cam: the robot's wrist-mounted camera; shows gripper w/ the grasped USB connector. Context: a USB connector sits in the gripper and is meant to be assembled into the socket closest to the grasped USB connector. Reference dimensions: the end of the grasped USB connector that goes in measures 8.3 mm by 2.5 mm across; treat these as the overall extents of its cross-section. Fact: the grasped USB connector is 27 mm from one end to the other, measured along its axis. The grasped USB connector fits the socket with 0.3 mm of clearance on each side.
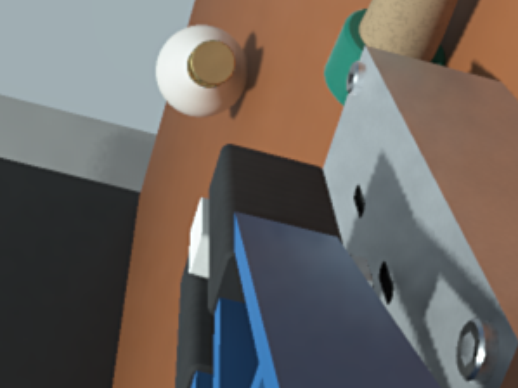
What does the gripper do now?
It's lined up and straight, so slide it straight in.
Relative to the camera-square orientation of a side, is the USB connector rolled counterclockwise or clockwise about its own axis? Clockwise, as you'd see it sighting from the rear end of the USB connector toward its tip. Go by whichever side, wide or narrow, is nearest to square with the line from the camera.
Clockwise
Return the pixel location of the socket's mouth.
[386, 282]
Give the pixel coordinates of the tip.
[368, 276]
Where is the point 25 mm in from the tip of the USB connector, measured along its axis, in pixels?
[206, 236]
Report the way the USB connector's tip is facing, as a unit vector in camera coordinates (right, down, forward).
[0.96, 0.26, 0.09]
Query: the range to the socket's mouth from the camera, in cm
14.5 cm
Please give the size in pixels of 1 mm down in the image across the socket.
6.9
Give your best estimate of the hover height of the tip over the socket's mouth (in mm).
3 mm
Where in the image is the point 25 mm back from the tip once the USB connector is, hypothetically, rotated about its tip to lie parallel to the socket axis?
[206, 236]
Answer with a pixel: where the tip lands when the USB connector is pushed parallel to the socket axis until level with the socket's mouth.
[386, 281]
